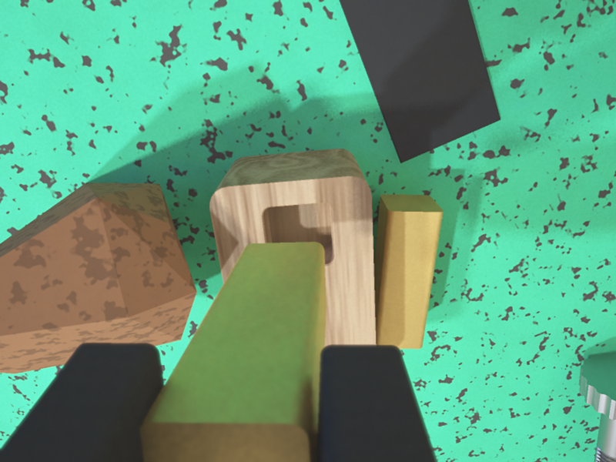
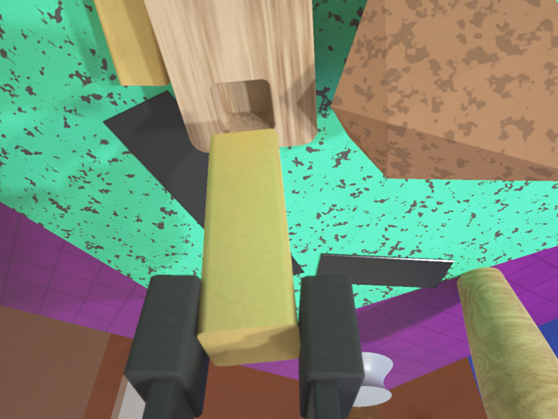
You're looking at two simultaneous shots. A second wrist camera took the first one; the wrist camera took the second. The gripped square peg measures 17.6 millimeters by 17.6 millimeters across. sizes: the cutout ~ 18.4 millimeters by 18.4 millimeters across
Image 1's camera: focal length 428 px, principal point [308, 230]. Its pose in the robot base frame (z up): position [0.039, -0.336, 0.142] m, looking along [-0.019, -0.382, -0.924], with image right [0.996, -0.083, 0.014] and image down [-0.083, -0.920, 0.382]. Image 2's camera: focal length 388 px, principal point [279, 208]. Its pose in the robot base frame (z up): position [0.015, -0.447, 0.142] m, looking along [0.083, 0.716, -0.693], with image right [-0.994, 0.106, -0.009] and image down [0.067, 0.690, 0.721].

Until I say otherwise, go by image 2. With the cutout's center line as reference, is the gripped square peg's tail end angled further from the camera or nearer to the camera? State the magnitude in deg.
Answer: 3 degrees further

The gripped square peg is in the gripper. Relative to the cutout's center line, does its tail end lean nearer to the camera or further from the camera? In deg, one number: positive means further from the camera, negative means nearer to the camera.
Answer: +3

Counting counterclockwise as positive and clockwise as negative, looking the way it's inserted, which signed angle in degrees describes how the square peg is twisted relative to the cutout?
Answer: -2°

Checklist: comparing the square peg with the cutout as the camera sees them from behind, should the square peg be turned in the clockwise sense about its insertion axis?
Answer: No

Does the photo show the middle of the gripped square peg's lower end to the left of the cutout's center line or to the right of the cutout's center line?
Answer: right

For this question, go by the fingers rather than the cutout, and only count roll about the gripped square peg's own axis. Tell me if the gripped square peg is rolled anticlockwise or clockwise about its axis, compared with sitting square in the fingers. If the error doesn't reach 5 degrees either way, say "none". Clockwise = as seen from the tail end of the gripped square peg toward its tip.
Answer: none

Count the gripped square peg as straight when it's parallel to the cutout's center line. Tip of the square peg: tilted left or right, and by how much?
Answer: Left by 5°

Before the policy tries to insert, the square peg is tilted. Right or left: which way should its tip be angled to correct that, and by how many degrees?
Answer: Right, 5 degrees
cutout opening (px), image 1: [299, 236]
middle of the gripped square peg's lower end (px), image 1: [285, 280]
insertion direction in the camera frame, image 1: [-0.01, -0.38, 0.92]
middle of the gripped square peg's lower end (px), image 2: [247, 157]
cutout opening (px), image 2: [243, 109]
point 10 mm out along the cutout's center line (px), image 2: [240, 127]
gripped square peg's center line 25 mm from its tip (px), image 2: [249, 230]
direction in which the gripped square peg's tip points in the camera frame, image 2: [-0.07, -0.76, 0.64]
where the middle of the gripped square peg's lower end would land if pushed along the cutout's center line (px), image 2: [252, 109]
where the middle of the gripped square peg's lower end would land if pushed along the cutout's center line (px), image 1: [288, 236]

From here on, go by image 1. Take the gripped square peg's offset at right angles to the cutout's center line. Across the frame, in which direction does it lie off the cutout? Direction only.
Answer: left

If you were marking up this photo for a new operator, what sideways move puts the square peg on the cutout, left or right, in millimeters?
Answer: Right, 3 mm
